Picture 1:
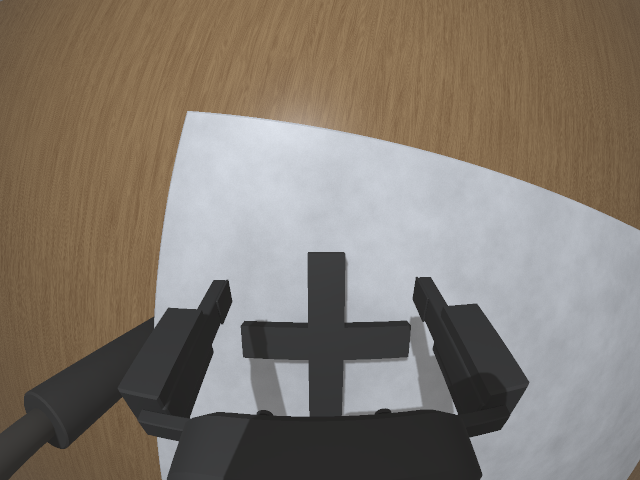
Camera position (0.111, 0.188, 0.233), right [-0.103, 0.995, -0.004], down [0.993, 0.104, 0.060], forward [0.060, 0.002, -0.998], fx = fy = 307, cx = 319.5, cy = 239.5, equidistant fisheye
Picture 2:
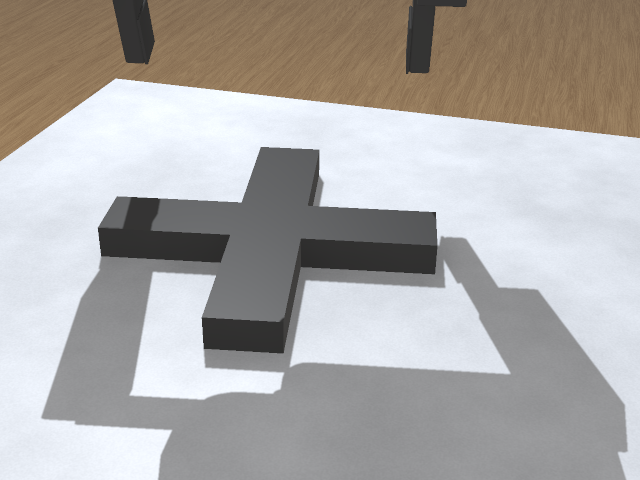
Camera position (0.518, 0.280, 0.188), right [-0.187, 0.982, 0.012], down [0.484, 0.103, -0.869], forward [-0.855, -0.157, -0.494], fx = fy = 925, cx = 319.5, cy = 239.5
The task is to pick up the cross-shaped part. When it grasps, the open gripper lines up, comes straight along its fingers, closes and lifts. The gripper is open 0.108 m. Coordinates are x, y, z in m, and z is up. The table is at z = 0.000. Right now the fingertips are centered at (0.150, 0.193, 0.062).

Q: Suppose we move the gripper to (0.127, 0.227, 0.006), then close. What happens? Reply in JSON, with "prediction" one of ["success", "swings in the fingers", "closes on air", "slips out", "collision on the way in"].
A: {"prediction": "slips out"}
